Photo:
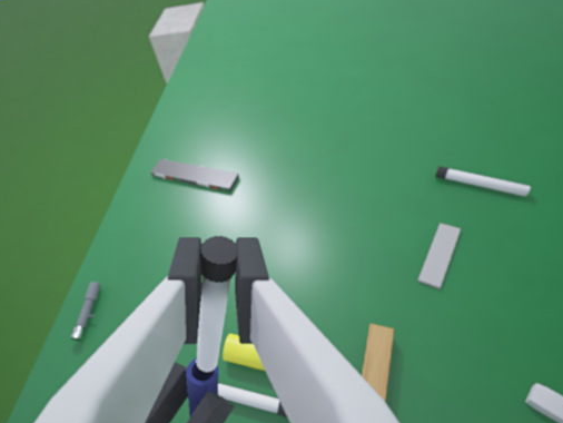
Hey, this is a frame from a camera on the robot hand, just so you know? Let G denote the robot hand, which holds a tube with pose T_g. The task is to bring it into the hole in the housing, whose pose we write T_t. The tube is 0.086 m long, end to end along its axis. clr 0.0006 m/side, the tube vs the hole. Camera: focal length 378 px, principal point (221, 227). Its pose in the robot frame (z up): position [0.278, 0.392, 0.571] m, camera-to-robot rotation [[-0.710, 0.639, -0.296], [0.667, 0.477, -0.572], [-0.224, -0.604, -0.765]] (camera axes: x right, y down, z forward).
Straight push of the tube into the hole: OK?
Not yet. Tilt the tube's tail end 3° left and 11° away from the camera, pivoting on its tip. Shift the tube 2 mm left and 1 mm toward the camera. Then slide it straight in.
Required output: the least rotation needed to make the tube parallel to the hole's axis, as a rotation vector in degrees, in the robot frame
[10, -4, 4]
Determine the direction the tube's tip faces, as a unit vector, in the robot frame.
[0.30, -0.12, -0.95]
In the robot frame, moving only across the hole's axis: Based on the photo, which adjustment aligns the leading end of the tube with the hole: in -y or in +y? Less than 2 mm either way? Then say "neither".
neither
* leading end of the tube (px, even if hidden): (206, 362)
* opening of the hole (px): (202, 370)
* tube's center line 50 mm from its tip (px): (213, 306)
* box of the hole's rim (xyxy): [191, 360, 214, 381]
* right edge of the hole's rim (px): (214, 370)
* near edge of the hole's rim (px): (202, 381)
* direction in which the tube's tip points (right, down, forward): [-0.08, 0.71, 0.70]
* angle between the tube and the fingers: 64°
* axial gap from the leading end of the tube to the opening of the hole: 6 mm
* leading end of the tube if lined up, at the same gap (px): (202, 363)
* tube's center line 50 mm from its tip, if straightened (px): (205, 289)
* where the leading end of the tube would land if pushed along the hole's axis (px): (207, 369)
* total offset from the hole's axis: 2 mm
